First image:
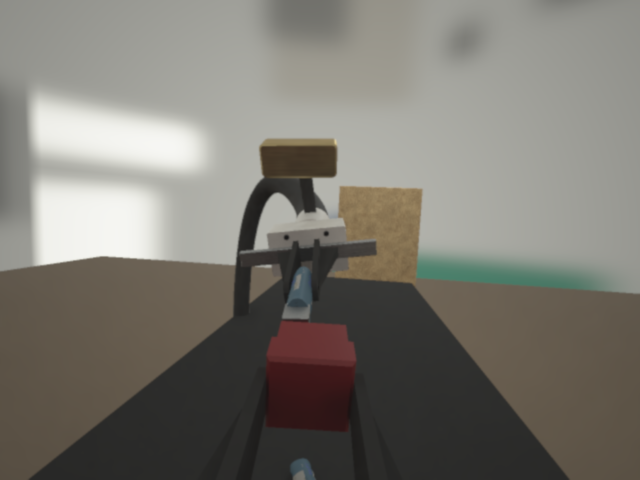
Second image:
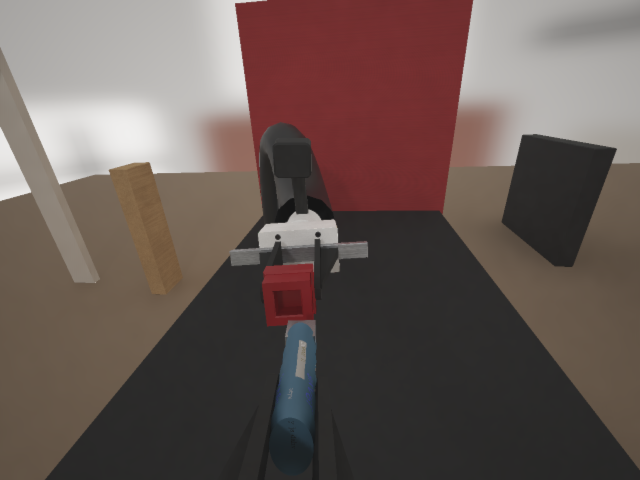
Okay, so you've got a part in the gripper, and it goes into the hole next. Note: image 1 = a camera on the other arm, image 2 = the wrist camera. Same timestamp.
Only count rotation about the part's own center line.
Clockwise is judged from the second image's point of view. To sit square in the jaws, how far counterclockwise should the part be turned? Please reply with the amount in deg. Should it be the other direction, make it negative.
-7
